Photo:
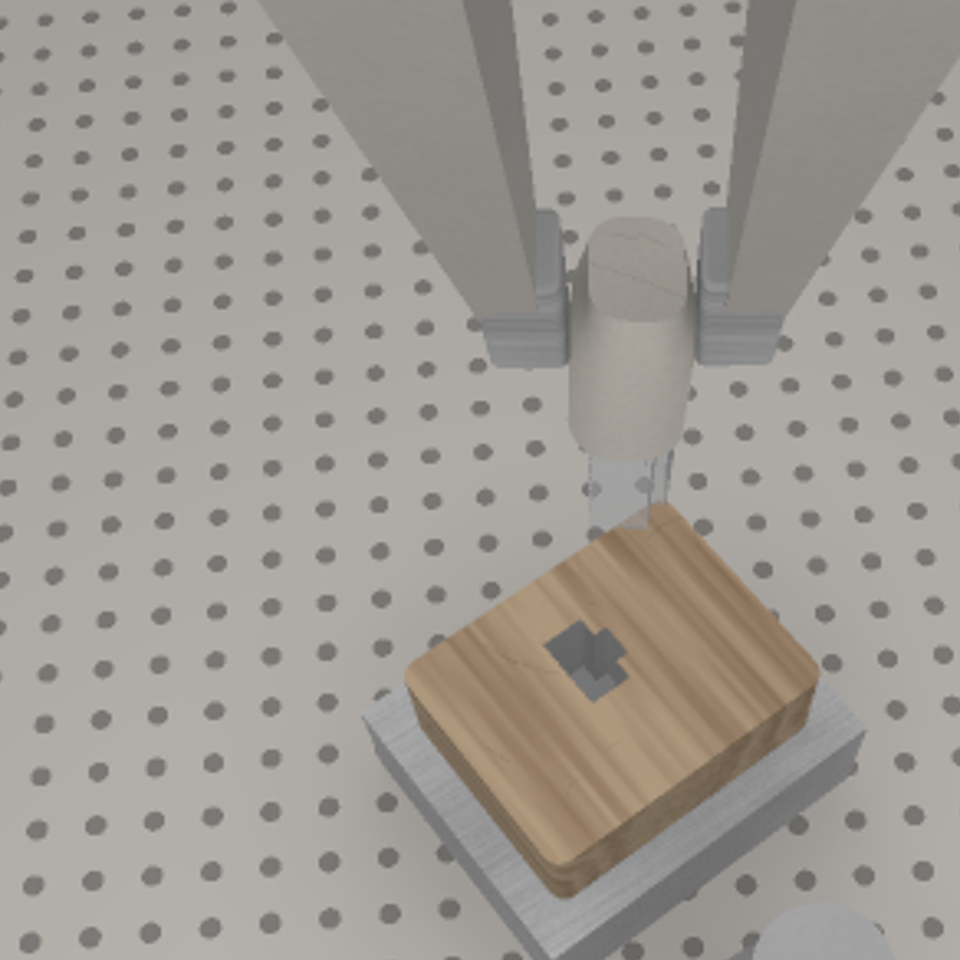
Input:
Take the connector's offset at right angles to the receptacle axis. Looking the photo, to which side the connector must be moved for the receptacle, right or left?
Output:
Left
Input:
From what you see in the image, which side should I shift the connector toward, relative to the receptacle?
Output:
The left
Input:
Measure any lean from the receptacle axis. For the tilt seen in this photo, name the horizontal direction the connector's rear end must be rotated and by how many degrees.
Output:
Left, 4°
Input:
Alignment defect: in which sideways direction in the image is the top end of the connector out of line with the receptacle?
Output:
Right
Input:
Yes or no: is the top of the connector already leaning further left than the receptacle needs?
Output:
no
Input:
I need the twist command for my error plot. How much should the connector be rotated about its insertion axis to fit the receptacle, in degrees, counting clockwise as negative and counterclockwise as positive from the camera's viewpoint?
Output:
37°
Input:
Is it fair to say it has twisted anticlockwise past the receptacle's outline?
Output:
No
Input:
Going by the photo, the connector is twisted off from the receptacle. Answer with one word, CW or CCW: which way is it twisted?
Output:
CW
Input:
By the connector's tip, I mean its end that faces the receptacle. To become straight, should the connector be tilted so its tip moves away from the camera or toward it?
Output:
It should be tilted so its tip moves away from the camera.
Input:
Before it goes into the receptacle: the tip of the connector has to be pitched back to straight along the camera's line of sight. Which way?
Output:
Away from the lens
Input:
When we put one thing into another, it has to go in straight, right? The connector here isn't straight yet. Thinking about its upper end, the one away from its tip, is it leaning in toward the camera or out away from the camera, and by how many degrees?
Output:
Out away from the camera, 3 degrees.
